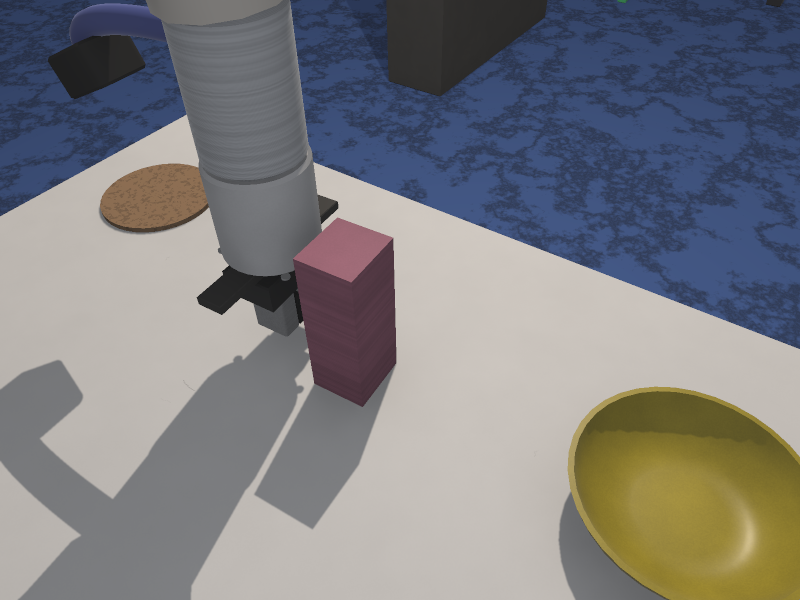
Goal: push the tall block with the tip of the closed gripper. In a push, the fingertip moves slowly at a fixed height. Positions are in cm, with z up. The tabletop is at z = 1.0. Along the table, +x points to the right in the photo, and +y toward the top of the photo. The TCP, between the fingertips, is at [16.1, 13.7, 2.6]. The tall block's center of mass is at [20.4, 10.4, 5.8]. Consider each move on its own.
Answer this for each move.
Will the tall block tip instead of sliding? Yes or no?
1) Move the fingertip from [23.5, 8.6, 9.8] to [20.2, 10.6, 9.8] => Yes
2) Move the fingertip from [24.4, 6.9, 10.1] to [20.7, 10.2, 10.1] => Yes
